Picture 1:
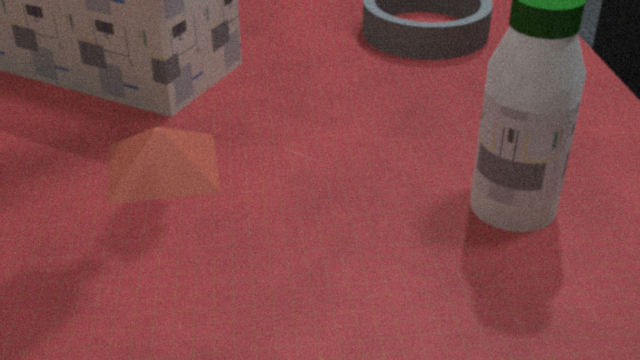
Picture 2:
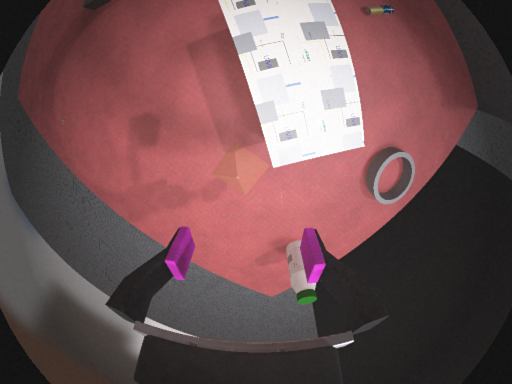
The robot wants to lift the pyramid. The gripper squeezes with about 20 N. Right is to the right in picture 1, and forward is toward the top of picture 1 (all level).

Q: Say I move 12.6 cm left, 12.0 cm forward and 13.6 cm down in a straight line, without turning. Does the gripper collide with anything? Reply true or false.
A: true
